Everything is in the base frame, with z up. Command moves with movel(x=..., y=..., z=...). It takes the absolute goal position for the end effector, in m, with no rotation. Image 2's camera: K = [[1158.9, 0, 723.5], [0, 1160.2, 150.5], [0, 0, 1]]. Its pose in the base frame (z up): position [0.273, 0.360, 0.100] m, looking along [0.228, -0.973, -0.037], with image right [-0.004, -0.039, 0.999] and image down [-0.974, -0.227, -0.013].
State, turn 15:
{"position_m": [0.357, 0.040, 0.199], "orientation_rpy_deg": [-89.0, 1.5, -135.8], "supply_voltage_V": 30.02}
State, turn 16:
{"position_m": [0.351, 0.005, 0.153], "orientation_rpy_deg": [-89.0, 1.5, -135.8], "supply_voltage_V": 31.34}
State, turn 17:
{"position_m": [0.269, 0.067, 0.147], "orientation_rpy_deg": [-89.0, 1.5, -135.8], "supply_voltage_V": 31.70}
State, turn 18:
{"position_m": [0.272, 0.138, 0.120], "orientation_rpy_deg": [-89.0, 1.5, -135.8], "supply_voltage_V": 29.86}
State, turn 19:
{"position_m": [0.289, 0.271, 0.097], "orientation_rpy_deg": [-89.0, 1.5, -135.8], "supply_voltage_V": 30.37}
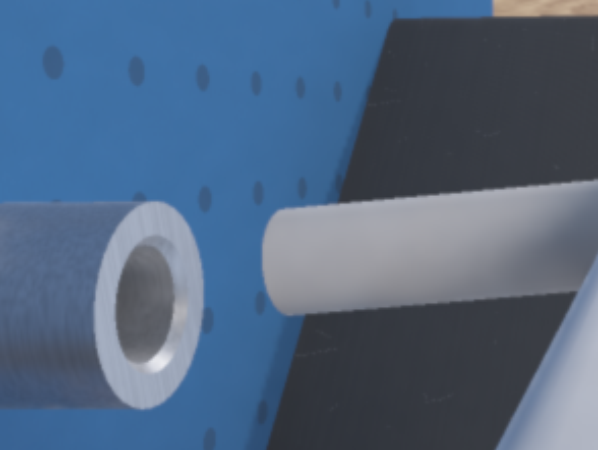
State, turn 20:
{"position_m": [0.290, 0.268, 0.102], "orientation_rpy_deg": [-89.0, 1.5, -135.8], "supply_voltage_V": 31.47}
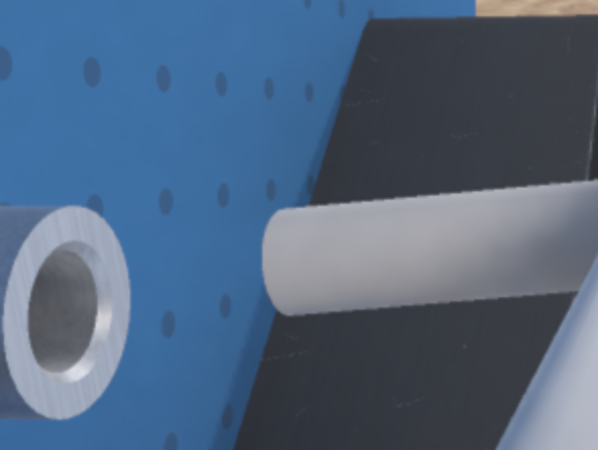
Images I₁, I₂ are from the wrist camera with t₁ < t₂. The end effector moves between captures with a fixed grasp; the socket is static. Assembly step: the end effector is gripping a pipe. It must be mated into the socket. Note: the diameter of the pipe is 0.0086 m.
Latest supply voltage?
31.47 V

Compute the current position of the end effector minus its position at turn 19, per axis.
[0.001, -0.003, 0.005]

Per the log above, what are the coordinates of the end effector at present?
[0.290, 0.268, 0.102]

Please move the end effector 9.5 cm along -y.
movel(x=0.290, y=0.173, z=0.102)
